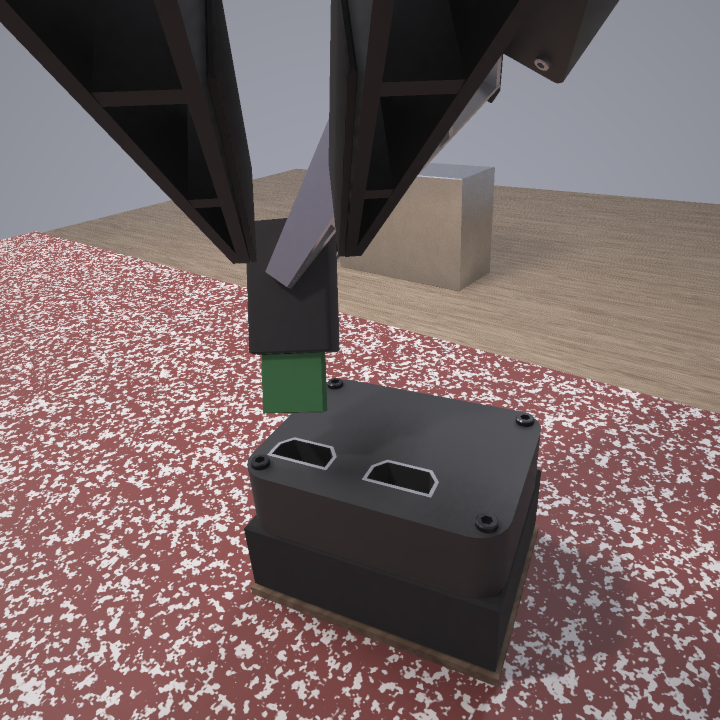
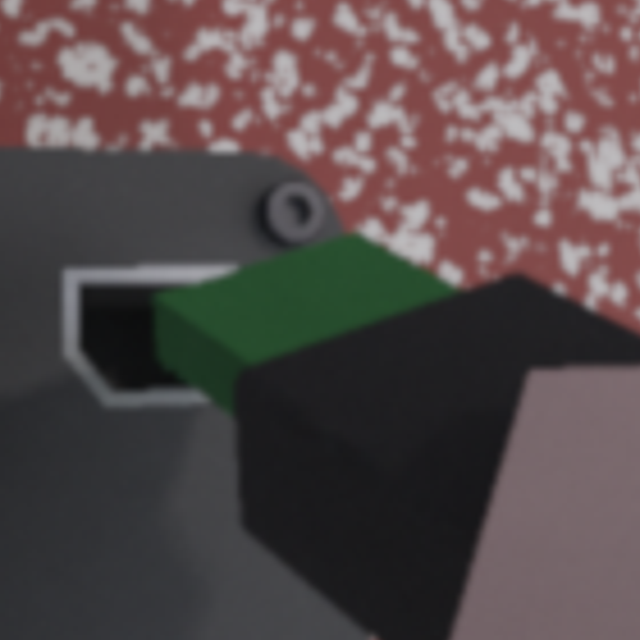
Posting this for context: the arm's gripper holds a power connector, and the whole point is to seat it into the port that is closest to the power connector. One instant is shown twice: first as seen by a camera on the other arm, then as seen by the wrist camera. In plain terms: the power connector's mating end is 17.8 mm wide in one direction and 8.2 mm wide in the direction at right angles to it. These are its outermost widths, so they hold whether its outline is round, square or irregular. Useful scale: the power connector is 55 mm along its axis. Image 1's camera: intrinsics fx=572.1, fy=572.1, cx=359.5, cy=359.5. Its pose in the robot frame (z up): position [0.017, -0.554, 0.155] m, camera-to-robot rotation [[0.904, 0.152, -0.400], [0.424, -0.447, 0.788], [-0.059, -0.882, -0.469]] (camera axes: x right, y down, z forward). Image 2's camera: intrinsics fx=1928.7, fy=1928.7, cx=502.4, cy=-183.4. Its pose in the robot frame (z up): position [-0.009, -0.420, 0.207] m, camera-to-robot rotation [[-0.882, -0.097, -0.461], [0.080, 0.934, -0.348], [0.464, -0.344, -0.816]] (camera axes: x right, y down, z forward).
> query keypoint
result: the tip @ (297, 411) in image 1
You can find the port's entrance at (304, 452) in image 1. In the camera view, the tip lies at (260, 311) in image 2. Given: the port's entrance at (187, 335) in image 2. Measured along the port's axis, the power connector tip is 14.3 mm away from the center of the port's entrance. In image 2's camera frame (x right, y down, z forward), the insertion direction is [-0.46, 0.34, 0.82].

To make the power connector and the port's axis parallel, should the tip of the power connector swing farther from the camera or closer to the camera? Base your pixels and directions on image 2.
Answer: farther
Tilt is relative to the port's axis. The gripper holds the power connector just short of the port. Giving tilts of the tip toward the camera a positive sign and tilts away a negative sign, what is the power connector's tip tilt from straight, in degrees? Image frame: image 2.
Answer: +3.0°
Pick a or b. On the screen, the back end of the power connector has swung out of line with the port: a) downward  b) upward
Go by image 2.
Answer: a
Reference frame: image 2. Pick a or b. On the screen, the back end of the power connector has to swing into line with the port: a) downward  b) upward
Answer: b
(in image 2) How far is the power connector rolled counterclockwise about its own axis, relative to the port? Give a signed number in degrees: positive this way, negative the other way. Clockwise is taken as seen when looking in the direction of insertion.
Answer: +14.9
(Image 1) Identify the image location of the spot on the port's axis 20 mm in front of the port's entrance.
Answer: (297, 395)
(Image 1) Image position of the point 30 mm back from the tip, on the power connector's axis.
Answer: (293, 309)
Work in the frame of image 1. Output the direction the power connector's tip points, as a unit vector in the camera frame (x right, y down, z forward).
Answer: [0.03, 1.00, -0.02]
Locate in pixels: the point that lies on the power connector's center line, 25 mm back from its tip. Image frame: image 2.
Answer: (454, 438)
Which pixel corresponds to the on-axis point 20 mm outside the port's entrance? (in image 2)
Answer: (276, 301)
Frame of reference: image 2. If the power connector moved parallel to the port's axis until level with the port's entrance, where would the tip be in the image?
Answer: (197, 334)
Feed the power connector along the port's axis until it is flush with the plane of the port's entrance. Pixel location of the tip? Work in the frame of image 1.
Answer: (302, 451)
